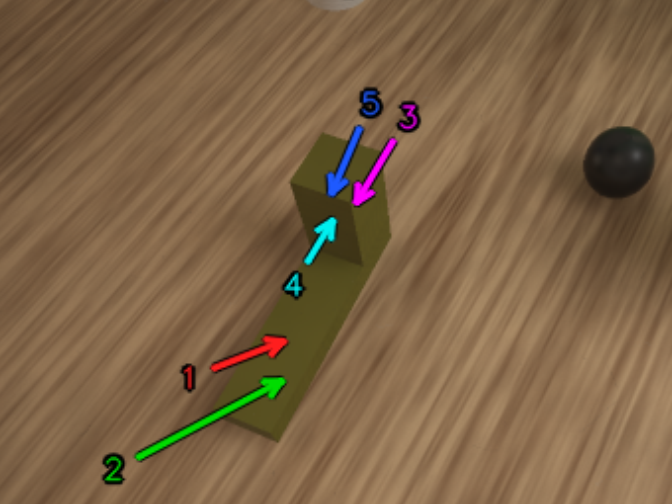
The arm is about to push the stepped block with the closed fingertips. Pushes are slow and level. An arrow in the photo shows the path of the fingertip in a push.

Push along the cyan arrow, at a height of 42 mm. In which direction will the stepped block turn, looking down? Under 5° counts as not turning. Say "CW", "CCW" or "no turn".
no turn
